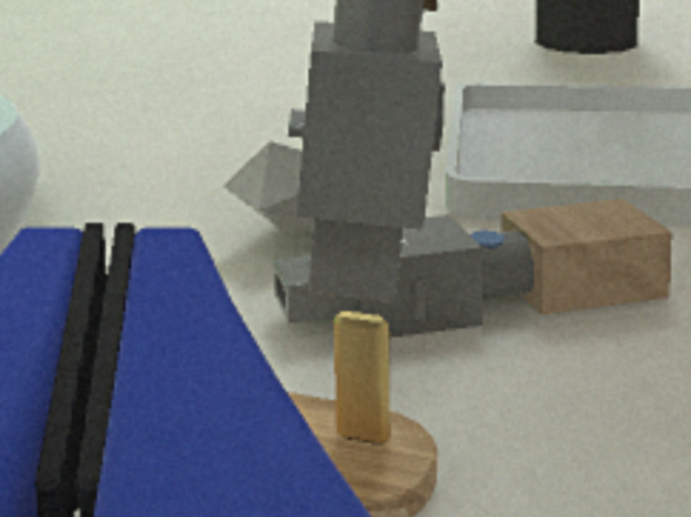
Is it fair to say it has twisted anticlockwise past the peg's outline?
Yes
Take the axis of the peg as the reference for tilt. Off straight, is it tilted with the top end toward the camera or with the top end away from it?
Top toward
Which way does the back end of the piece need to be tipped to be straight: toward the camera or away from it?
The back end needs to be tipped away from the camera.
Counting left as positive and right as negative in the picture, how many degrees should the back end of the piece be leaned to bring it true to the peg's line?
6°
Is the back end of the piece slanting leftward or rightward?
It slants rightward.
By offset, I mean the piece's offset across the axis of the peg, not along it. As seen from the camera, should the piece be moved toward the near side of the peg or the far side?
far
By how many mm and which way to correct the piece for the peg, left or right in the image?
1.4 mm right
